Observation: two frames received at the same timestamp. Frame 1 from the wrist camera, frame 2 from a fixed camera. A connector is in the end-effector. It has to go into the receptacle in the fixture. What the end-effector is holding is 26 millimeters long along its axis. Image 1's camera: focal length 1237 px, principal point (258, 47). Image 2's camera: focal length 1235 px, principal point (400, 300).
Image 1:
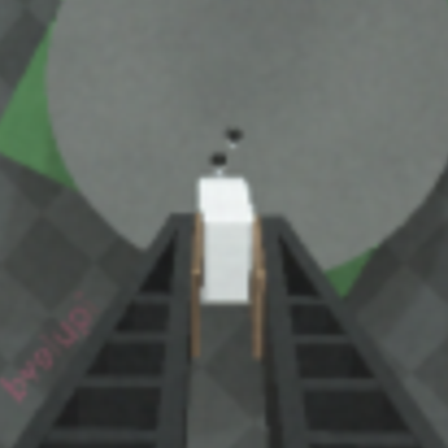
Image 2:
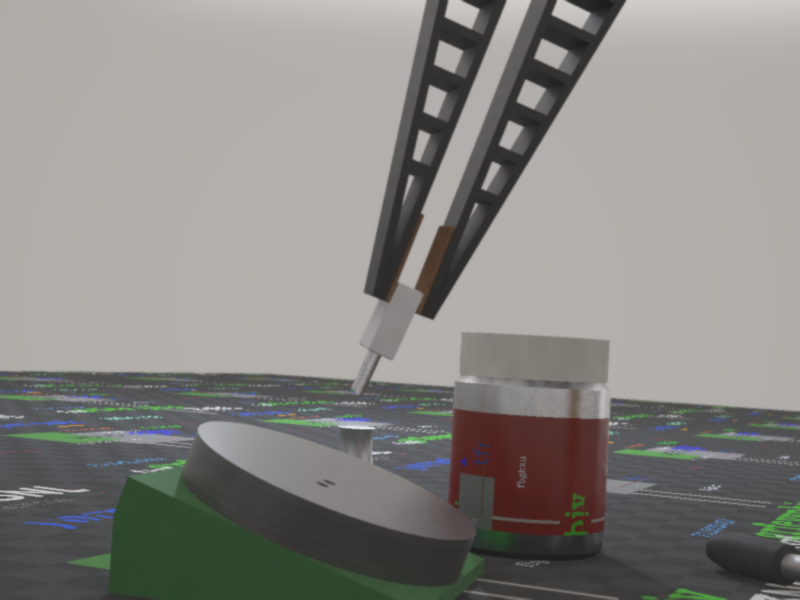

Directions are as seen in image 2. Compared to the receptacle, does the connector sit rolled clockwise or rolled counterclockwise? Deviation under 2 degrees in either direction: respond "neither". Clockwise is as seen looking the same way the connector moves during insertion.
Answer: Counterclockwise

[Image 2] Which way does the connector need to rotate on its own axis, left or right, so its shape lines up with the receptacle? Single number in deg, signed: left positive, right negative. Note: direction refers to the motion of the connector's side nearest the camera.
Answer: 27

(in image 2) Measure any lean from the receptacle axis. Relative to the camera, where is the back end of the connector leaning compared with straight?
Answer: Away from the camera

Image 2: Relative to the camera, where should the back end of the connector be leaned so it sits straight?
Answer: Toward the camera

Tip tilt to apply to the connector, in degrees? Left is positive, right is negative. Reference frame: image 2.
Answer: -4°

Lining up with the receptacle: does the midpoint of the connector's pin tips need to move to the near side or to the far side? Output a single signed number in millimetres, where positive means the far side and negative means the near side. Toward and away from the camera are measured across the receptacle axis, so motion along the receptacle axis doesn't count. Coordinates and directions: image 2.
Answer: 0.0
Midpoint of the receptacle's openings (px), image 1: (226, 149)
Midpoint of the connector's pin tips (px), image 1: (217, 195)
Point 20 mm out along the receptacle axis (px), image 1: (223, 192)
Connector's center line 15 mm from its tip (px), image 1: (223, 231)
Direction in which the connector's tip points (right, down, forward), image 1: [-0.08, -0.21, 0.97]
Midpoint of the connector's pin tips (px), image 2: (357, 392)
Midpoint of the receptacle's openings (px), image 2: (326, 483)
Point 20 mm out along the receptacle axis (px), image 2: (358, 399)
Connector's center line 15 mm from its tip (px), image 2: (385, 330)
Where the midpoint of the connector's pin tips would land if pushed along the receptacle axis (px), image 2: (322, 482)
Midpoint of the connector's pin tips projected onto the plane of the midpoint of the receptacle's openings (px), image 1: (221, 148)
